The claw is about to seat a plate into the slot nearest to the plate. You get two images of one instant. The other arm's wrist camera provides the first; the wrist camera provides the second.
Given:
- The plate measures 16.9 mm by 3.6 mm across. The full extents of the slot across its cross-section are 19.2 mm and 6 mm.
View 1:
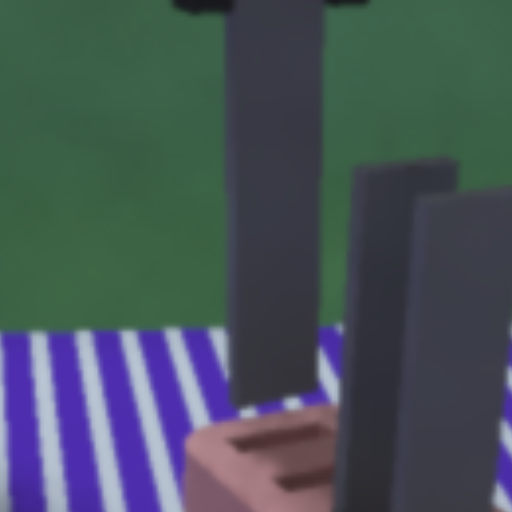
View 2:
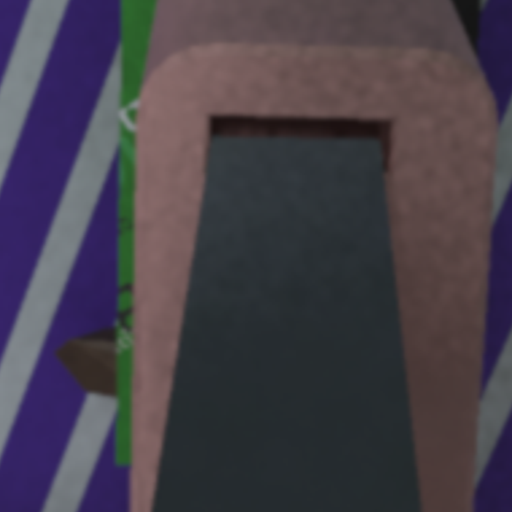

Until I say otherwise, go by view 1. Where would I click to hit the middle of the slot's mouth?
[281, 436]

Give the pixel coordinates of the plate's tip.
[273, 398]

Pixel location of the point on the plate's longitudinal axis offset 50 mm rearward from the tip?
[274, 126]

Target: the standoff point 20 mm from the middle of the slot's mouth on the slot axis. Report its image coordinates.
[285, 333]

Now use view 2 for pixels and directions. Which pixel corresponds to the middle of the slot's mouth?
[299, 146]

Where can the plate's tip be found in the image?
[295, 153]

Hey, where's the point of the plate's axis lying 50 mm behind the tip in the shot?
[288, 451]

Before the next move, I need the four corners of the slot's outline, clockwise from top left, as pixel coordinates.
[208, 116], [392, 121], [389, 174], [207, 170]

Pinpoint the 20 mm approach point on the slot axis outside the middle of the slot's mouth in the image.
[307, 233]

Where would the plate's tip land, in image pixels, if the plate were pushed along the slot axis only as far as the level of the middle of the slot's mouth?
[293, 127]

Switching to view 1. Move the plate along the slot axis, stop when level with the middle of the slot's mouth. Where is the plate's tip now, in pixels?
[272, 432]

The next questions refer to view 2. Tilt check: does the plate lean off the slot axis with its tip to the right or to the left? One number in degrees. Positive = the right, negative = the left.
2.5

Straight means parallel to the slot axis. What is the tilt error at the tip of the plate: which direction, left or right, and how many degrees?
Right, 2.5°

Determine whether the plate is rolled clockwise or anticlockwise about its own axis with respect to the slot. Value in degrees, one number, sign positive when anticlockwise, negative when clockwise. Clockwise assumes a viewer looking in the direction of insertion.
1.6

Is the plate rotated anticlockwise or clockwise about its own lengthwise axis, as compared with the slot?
Anticlockwise

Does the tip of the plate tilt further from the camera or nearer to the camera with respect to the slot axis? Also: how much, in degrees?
Further, 0.2°

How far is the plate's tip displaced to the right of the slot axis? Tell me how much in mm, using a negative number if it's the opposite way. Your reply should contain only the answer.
0

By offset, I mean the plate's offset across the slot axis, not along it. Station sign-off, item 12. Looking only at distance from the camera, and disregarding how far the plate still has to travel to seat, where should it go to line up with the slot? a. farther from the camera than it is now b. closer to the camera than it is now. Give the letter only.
a

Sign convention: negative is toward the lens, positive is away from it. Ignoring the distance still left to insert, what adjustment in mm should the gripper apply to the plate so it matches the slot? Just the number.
2

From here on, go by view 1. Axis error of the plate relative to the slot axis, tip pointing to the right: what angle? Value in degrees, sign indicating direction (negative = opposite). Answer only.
2.2

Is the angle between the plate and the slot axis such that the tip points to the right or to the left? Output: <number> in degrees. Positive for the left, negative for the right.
-2.2
